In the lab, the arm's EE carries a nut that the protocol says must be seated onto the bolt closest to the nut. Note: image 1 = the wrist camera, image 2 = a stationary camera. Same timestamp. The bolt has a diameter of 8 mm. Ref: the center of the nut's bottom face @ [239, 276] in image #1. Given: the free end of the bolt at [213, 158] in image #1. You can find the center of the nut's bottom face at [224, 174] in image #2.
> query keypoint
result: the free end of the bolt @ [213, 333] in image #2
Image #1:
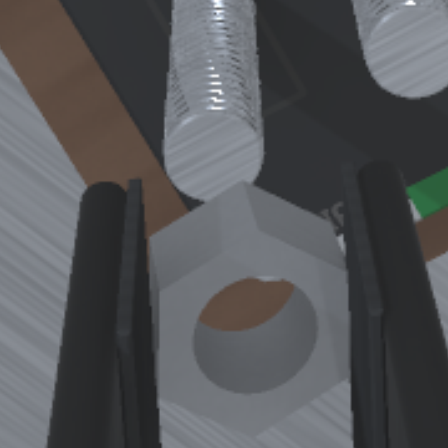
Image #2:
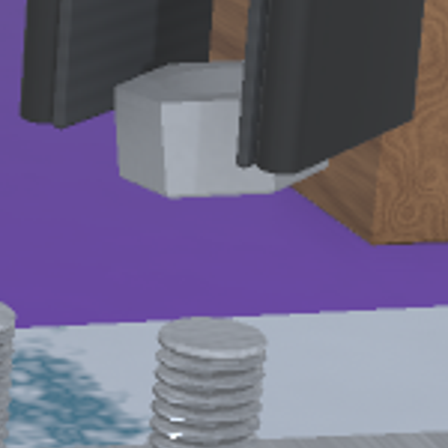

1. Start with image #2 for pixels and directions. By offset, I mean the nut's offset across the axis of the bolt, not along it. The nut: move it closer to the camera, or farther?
Closer

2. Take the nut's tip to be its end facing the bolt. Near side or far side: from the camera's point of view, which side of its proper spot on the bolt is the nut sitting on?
Far side

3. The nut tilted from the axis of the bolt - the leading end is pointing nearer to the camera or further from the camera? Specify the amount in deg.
2 degrees nearer

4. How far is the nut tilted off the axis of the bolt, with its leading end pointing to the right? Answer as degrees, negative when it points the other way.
9
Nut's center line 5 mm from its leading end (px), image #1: [251, 318]
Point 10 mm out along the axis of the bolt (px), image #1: [213, 235]
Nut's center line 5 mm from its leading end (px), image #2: [220, 105]
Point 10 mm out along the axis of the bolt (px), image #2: [226, 198]
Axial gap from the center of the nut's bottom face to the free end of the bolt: 10.9 mm
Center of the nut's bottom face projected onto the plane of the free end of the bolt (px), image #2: [210, 318]
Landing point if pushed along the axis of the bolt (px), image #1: [236, 189]
